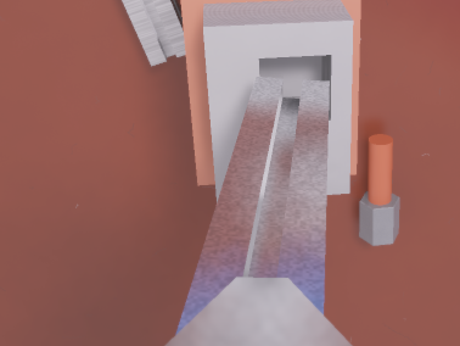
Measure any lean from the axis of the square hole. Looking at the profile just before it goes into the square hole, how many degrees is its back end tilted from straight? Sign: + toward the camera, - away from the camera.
+4°

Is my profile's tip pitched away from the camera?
Yes.

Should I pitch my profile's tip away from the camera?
No.

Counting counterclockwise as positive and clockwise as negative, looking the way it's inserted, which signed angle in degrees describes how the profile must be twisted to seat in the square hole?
4°

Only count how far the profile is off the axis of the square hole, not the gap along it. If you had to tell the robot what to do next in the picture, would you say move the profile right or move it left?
I'd say move it right.

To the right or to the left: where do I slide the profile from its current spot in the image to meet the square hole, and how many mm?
To the right, 3 mm

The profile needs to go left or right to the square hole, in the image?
Right

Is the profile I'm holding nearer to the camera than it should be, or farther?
It's farther than it should be.

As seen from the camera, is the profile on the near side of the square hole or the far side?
far

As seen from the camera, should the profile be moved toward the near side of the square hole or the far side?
near

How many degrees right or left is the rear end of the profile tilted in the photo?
8° left.

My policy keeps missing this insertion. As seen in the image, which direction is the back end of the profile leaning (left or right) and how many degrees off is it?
Left, 8 degrees
